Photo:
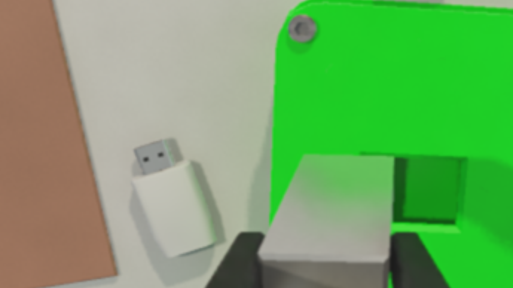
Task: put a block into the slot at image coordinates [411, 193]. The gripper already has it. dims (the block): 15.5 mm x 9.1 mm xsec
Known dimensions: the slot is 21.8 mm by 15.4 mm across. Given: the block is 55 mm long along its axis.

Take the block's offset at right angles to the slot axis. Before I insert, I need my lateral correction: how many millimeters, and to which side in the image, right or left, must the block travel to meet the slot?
14.5 mm, right
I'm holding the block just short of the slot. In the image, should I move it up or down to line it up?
down
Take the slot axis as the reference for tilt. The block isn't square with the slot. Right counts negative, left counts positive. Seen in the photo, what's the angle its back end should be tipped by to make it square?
-4°
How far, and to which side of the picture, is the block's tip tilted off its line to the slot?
4° to the right
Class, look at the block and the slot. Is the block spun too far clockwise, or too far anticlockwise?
anticlockwise
